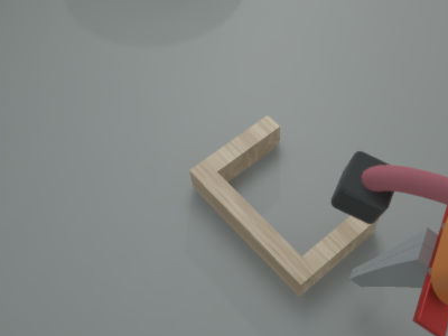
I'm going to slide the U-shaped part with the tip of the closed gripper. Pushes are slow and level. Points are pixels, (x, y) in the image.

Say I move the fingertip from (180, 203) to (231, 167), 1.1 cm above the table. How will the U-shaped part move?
It slides, and turns clockwise by about 25° (seen from above).
